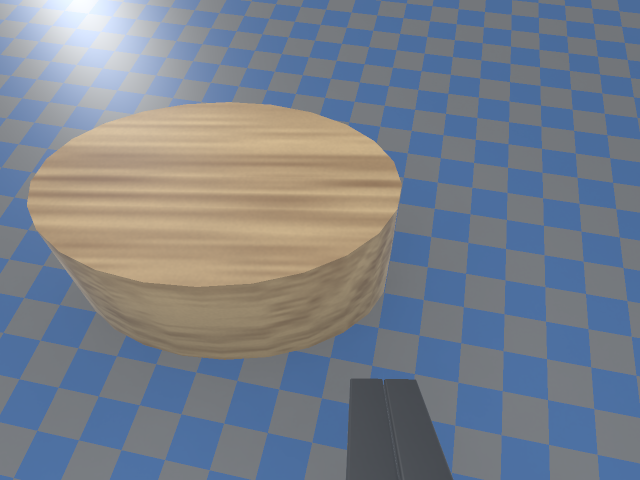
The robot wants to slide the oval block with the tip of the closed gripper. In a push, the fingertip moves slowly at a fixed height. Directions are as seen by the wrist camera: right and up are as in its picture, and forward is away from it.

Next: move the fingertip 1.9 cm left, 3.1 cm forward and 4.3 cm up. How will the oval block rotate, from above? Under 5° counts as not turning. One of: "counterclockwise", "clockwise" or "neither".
counterclockwise
